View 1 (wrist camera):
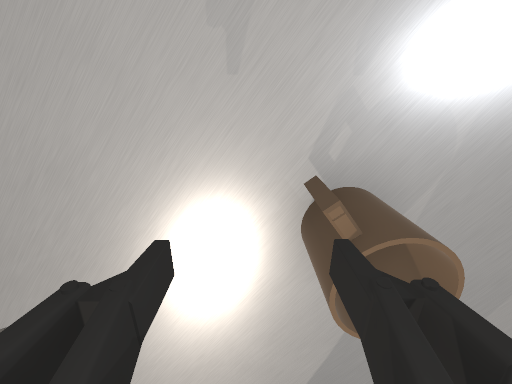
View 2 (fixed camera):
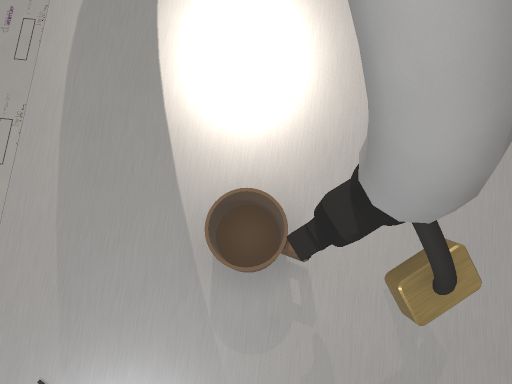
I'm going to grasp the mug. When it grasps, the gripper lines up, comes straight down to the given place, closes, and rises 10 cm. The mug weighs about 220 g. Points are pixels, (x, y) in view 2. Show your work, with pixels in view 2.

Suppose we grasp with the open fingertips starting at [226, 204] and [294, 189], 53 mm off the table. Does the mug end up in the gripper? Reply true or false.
Way in: a finger hits the mug at [217, 200].
Answer: false
